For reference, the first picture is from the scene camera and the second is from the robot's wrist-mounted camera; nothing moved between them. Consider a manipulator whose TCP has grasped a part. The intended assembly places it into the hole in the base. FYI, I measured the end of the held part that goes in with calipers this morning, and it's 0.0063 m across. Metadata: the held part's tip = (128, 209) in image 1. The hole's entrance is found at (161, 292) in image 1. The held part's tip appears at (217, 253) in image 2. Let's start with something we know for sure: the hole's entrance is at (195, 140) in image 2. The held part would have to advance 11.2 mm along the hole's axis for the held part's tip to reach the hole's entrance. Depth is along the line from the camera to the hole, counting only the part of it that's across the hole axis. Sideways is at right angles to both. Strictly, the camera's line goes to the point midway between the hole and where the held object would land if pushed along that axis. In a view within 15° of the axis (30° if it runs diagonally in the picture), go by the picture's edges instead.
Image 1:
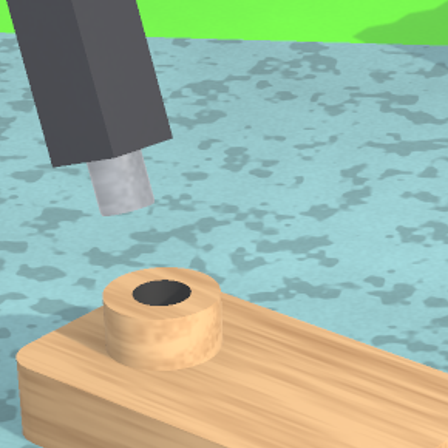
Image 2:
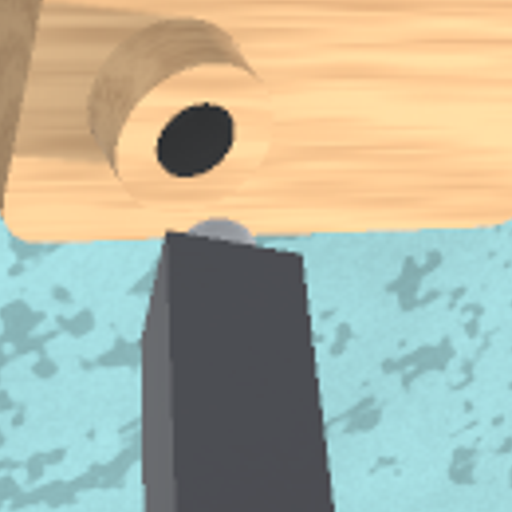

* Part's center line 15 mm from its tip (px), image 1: (93, 81)
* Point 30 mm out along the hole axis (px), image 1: (148, 51)
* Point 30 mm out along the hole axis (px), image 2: (346, 378)
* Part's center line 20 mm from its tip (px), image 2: (226, 394)
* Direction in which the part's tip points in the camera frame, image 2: [0.00, -0.68, 0.73]
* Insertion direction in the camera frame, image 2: [-0.34, -0.75, 0.57]
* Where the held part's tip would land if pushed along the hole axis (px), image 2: (166, 170)
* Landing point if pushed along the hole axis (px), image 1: (133, 296)
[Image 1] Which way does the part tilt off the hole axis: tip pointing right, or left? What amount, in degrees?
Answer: 12° right
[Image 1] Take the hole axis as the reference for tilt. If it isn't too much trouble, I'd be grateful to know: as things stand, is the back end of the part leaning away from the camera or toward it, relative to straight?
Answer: Away
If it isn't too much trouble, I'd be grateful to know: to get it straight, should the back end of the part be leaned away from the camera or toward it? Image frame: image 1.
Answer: Toward
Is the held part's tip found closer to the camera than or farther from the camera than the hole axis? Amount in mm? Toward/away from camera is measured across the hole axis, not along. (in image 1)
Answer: 0.6 mm closer
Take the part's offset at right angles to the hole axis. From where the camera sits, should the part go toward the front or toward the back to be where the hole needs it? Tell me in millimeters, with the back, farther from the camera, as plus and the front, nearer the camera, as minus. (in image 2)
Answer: -0.8 mm
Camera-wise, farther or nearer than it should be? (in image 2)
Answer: Farther
